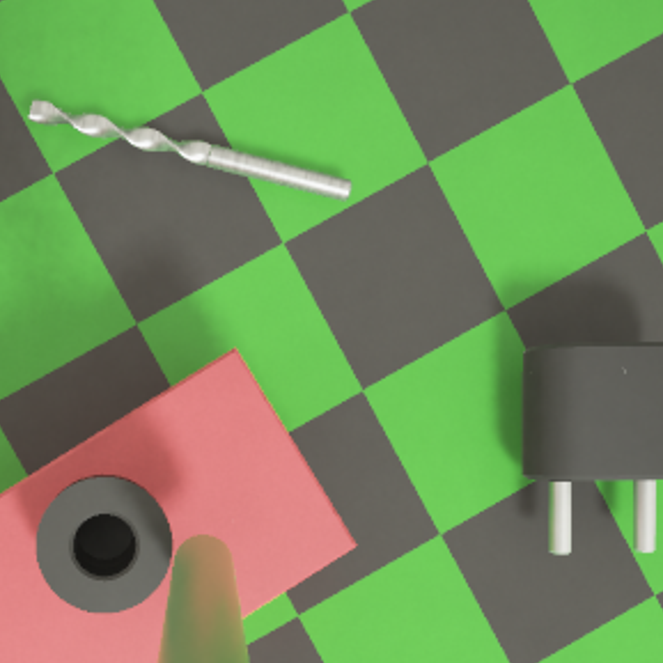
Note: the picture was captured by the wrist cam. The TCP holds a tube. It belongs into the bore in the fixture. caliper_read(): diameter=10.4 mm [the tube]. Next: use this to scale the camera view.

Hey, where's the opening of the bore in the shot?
[104, 545]
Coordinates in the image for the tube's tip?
[203, 563]
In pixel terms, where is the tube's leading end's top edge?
[203, 534]
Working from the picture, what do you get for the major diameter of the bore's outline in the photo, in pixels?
63
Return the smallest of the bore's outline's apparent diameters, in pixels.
62
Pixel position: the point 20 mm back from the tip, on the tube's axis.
[203, 593]
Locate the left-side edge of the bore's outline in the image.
[72, 545]
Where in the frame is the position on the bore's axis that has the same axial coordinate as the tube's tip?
[104, 547]
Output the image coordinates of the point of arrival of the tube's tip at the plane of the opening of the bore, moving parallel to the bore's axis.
[201, 561]
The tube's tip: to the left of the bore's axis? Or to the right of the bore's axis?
right
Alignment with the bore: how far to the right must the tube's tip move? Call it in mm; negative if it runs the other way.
-17.2
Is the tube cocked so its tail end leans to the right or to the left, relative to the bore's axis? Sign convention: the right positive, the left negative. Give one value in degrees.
-7
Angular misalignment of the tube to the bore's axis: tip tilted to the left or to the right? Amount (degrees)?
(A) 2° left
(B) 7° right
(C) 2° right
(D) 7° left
B
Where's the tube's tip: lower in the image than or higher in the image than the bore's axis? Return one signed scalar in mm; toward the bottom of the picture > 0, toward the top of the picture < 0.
+3.0
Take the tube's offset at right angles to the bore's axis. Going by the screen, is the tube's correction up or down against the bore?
The correction is up on the screen.
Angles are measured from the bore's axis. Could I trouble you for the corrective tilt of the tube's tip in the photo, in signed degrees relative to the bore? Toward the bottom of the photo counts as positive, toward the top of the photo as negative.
+5°
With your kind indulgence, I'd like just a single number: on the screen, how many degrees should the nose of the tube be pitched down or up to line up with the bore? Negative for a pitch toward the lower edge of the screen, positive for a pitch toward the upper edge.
-5°
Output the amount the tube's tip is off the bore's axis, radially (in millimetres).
17.4
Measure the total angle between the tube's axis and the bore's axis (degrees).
8
